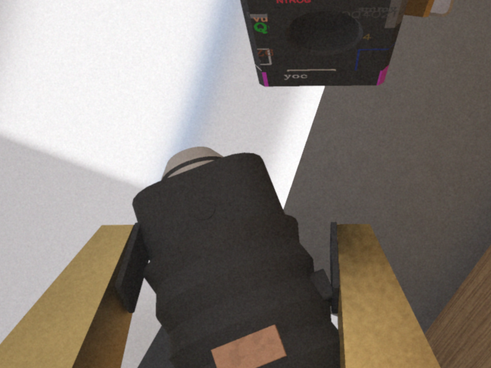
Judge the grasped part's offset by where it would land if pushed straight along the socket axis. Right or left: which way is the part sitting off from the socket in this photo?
left
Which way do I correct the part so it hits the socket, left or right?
right
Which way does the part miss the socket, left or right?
left
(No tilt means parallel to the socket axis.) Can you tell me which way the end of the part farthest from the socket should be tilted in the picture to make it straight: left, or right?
Left
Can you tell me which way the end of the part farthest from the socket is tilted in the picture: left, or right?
Right
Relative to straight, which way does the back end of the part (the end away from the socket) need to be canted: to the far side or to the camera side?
Far side
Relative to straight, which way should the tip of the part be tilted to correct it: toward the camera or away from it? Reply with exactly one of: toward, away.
toward
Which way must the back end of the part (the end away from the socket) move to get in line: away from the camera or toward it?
Away from the camera
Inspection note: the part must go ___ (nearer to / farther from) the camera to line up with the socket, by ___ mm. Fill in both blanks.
Nearer to, 5.7 mm
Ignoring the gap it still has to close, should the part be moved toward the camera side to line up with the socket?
Yes
